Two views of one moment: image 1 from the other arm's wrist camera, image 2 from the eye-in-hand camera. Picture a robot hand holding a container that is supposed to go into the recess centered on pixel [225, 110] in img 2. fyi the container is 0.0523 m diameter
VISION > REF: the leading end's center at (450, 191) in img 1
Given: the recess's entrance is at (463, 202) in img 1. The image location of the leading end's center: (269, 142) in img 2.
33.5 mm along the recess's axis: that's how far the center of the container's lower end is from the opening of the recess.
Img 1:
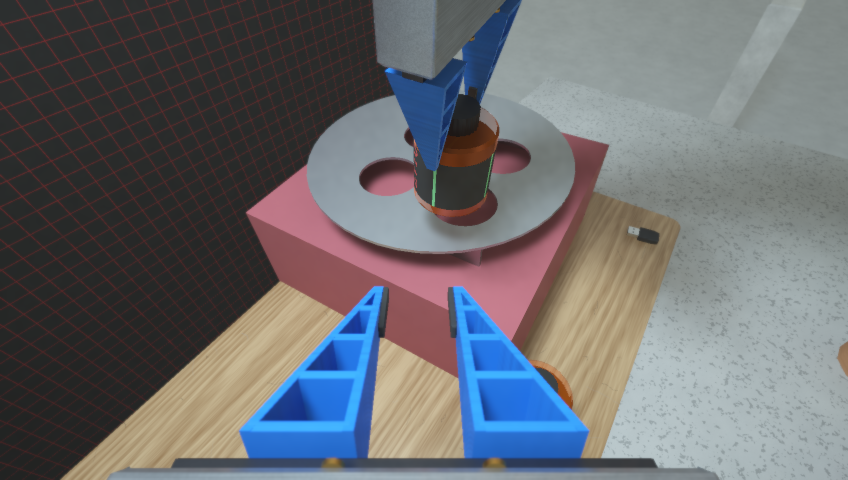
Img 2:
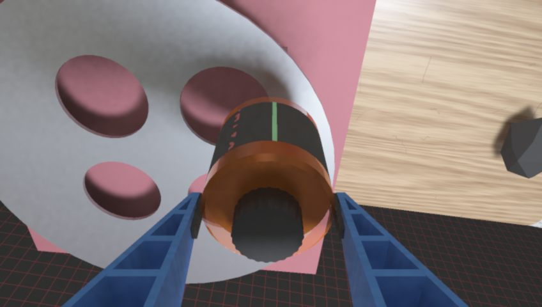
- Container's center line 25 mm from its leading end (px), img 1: (452, 164)
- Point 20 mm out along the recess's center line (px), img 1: (464, 183)
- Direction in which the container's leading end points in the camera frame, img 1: [-0.02, 0.62, 0.79]
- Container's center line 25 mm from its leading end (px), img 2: (268, 168)
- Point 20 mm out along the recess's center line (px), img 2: (220, 127)
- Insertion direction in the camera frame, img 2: [0.04, -0.57, 0.82]
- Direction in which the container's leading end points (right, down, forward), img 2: [0.00, -0.50, 0.87]
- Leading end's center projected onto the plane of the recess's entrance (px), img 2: (272, 111)
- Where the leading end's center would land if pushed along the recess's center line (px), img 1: (449, 224)

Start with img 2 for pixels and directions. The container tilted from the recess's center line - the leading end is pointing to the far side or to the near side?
Far side

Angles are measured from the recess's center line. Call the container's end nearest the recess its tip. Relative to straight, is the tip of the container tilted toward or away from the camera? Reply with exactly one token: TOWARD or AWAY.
AWAY

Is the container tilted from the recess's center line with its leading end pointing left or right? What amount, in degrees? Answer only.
Left, 1°

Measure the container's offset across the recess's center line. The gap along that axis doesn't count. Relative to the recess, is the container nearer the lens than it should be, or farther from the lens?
Nearer

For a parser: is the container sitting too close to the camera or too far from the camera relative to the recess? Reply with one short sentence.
It is too close to the camera.

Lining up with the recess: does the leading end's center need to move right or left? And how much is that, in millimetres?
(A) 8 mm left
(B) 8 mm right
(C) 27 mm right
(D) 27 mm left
D

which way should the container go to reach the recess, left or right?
left

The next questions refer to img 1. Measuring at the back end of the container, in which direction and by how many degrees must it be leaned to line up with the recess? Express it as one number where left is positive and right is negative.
+3°
